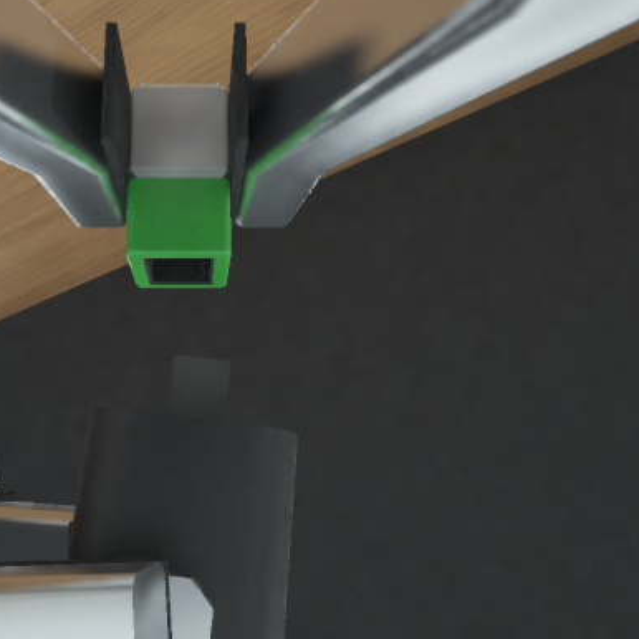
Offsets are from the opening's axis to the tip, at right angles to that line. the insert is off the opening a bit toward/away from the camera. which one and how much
away, 9.2 mm
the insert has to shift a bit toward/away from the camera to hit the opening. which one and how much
toward, 9.2 mm
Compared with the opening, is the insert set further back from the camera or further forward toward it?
Further back
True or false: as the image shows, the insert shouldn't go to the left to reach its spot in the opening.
False
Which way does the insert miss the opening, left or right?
right
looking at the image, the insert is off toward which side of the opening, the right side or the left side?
the right side
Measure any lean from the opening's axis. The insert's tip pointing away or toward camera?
away
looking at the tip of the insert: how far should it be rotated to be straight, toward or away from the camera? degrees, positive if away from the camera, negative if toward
-3.0°
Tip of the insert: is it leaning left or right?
Right.
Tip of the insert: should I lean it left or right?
Left.
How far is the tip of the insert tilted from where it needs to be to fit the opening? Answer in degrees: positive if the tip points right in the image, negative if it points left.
+7.1°
